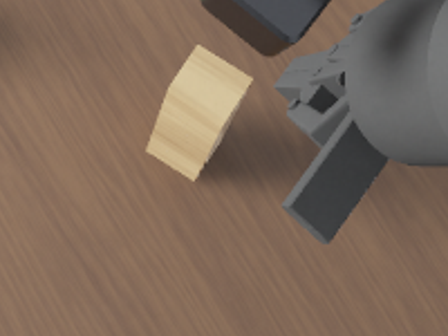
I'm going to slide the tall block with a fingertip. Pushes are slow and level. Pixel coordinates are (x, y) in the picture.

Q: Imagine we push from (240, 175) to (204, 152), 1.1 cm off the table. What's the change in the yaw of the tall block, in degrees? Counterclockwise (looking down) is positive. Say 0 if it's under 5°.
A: 0

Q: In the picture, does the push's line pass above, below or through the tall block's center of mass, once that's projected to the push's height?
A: Through it

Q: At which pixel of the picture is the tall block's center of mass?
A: (195, 117)
